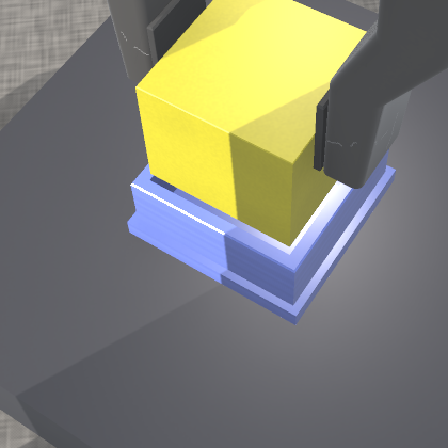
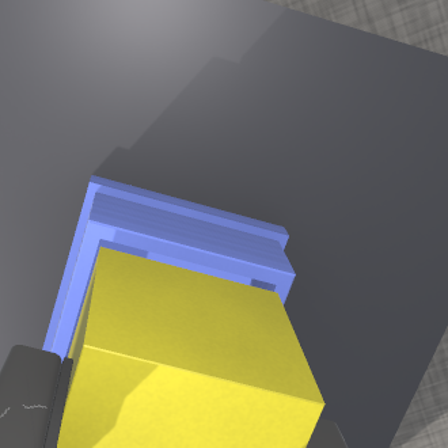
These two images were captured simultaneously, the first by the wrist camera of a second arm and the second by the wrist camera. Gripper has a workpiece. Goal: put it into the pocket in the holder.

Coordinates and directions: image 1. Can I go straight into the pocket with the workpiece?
Yes. It's lined up and straight, so slide it straight in.

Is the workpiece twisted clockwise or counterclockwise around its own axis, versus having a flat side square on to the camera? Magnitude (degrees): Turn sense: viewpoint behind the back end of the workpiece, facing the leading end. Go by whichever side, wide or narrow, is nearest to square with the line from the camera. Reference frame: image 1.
32° clockwise
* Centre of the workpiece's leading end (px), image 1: (262, 152)
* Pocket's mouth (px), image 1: (262, 158)
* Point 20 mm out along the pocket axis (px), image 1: (261, 105)
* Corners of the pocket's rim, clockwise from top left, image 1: (237, 73), (373, 136), (289, 254), (149, 180)
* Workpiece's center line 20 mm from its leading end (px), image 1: (261, 99)
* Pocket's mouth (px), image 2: (162, 339)
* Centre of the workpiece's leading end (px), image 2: (163, 346)
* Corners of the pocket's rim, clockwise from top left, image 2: (99, 238), (276, 284), (219, 431), (55, 391)
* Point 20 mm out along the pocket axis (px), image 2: (166, 407)
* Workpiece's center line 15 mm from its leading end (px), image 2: (166, 397)
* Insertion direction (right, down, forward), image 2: [-0.01, -0.25, 0.97]
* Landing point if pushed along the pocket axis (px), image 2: (163, 339)
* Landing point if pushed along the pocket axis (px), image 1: (262, 158)
